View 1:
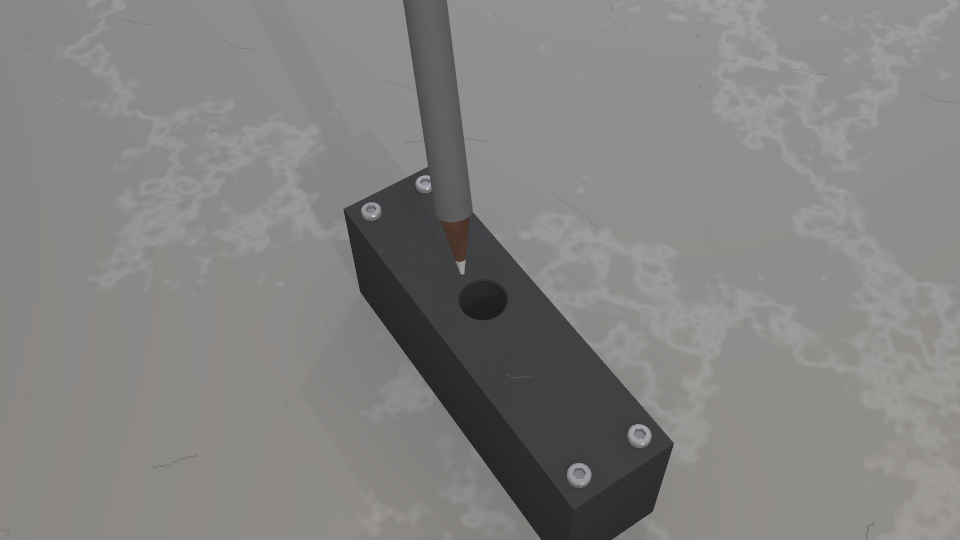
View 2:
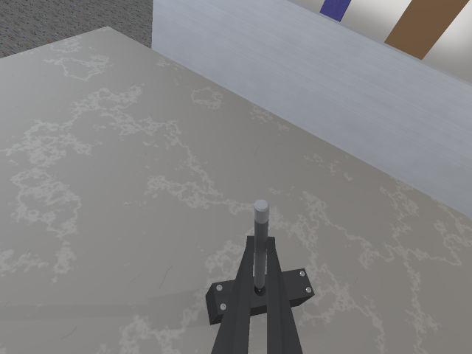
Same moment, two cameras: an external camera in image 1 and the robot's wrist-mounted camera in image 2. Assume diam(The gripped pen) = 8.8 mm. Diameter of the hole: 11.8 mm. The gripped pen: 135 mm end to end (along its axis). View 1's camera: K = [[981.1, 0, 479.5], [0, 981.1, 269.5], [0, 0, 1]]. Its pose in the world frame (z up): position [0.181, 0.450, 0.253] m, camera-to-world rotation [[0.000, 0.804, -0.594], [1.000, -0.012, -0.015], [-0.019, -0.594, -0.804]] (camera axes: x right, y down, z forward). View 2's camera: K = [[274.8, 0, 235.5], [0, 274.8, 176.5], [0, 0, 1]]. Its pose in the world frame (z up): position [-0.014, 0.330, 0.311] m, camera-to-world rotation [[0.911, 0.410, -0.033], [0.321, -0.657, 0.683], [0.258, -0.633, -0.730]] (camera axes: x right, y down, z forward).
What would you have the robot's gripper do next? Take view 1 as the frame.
Tilt the gripped pen's tail end 4.0° right and 17.5° toward the camera, pivoting on its leading end. Shift the gripped pen 4.7 mm right and 2.5 mm toward the camera. Then guide it straight in.
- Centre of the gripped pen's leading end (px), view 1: (462, 273)
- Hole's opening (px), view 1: (482, 299)
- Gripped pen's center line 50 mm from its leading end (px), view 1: (436, 84)
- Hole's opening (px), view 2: (260, 289)
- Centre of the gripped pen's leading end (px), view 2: (259, 290)
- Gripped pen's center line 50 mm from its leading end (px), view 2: (260, 267)
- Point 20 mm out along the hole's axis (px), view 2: (267, 282)
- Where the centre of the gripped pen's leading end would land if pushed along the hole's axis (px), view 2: (256, 293)
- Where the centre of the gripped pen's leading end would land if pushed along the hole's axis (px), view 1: (463, 292)
